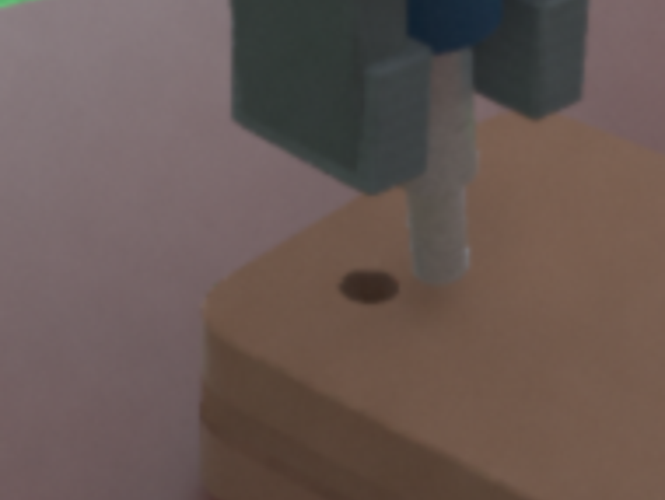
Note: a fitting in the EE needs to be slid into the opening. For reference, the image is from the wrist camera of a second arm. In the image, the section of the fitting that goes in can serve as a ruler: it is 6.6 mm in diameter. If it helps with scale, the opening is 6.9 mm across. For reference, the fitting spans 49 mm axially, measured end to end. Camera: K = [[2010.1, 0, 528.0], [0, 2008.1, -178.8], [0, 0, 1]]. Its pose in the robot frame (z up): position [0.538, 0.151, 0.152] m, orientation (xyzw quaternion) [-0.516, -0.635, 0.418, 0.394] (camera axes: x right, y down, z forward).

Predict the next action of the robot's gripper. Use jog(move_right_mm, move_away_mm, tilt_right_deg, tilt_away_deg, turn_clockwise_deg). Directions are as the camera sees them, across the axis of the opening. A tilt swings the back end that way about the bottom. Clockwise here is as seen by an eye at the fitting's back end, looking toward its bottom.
jog(-8.0, 0.4, 6, 6, 0)
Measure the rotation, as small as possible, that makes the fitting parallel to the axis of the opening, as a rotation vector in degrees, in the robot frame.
[-5, -7, 0]
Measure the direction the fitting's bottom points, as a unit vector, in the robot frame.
[-0.12, 0.08, -0.99]
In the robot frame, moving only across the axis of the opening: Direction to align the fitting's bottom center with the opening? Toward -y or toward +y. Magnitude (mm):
7.9 mm -y
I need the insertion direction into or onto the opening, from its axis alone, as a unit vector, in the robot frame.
[0.00, 0.00, -1.00]
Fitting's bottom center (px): [440, 267]
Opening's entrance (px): [369, 286]
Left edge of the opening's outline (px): [339, 284]
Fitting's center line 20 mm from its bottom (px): [431, 122]
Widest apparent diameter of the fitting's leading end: 57 px
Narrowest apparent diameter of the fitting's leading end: 36 px
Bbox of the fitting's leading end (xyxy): [411, 249, 469, 286]
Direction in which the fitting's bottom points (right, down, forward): [0.03, 0.90, 0.44]
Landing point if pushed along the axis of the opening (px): [438, 291]
